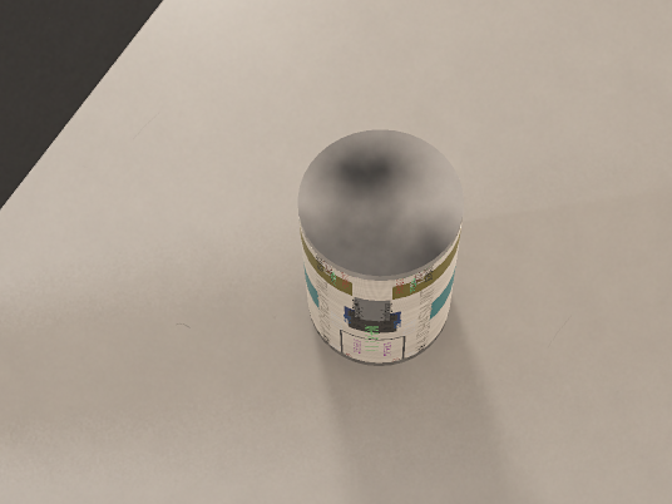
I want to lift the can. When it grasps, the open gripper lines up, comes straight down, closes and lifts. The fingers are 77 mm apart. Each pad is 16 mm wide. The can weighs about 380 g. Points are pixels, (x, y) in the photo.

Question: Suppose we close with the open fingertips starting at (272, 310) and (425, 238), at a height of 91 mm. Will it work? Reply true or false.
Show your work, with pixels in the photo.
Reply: Way in: a finger hits the can at (438, 233).
Answer: false
